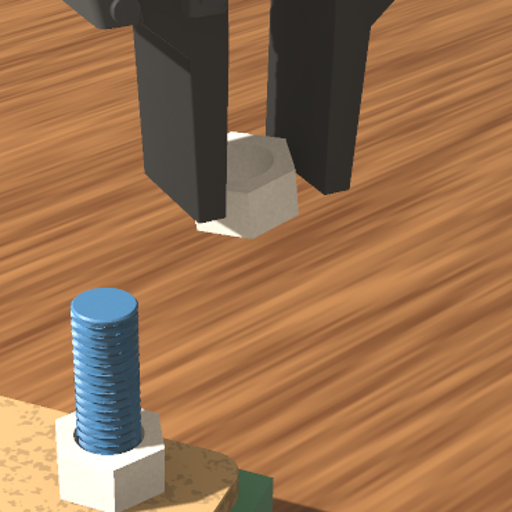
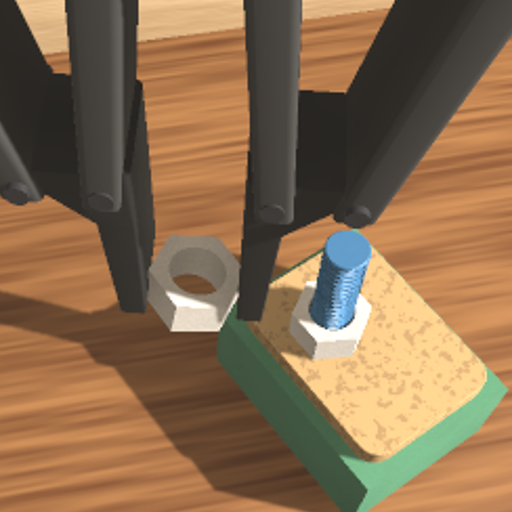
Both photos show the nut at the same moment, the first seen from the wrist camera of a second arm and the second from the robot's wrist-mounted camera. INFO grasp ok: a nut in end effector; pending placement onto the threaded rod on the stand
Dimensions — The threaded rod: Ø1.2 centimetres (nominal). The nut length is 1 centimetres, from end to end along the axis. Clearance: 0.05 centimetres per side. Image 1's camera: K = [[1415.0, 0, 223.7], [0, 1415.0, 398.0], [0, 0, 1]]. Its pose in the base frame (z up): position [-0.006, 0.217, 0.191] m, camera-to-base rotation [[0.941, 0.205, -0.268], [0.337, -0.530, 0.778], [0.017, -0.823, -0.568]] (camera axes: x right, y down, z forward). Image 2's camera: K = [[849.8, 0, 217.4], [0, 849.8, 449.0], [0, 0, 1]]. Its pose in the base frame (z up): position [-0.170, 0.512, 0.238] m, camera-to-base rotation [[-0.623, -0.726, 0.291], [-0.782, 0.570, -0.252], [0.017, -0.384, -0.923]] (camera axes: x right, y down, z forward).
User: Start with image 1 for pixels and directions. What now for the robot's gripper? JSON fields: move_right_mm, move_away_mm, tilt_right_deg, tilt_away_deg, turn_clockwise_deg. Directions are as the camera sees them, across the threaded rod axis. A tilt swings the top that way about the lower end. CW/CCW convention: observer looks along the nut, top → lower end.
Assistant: {"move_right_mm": -25.2, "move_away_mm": -32.4, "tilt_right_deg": 7, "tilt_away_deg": 6, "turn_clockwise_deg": 0}
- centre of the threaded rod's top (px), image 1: (104, 303)
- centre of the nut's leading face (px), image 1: (244, 207)
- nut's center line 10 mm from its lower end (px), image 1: (239, 162)
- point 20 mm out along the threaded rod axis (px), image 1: (100, 198)
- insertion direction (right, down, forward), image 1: [-0.02, 0.82, 0.57]
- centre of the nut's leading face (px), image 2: (191, 296)
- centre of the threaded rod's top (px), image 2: (348, 248)
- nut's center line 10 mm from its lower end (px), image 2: (197, 271)
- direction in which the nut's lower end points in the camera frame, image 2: [-0.17, 0.41, 0.89]
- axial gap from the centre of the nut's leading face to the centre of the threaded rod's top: 1.9 mm
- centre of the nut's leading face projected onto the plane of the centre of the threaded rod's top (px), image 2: (191, 301)
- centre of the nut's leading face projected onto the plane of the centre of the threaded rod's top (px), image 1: (243, 216)
